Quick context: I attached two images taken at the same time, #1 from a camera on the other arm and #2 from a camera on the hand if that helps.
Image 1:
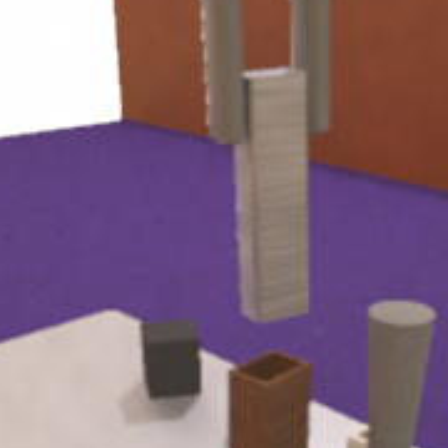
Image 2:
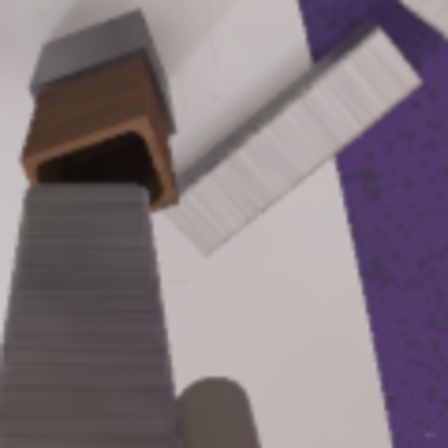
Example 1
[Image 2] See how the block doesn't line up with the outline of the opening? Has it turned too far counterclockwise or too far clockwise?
clockwise
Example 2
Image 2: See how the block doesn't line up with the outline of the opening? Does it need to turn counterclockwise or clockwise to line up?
counterclockwise
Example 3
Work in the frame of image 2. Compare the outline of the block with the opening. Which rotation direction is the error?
Clockwise
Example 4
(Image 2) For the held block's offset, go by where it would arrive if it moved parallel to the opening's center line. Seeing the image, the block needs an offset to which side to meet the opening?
The right
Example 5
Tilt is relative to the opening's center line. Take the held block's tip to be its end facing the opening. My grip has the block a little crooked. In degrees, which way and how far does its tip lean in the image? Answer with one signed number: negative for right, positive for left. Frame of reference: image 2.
2°
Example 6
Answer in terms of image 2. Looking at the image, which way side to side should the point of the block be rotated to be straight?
Right
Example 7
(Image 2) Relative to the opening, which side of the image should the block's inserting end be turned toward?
Right
